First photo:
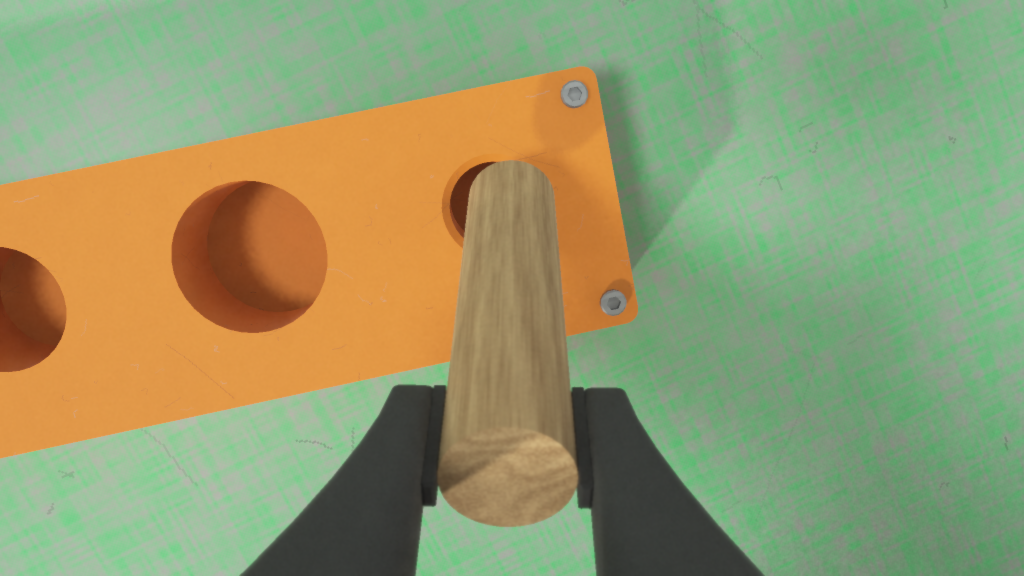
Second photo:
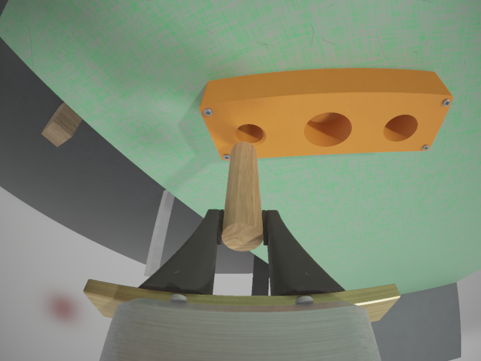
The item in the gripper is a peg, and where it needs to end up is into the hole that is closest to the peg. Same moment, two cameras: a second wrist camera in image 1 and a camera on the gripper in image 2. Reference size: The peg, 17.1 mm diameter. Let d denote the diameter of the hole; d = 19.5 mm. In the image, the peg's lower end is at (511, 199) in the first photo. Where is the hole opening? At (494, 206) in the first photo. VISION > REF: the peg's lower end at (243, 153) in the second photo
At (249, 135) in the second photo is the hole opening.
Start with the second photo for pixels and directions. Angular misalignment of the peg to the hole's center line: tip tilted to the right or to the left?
left

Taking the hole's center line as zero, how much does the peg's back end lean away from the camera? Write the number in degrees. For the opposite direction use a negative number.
-24.4

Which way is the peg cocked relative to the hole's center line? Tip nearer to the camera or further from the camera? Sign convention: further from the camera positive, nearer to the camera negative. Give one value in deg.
24.4

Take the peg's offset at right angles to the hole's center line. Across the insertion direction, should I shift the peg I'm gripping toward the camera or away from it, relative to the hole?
I should shift it toward the camera.

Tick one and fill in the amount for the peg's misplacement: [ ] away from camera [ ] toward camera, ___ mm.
Away from camera, 2.3 mm
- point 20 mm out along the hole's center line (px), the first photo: (498, 212)
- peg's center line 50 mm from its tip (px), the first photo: (509, 352)
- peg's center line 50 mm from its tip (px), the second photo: (243, 200)
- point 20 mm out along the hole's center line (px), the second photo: (247, 158)
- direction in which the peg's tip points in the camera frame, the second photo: [0.01, -0.54, 0.84]
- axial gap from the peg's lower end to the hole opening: 14.3 mm
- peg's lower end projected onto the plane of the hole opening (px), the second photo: (245, 137)
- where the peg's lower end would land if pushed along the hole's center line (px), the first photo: (507, 196)
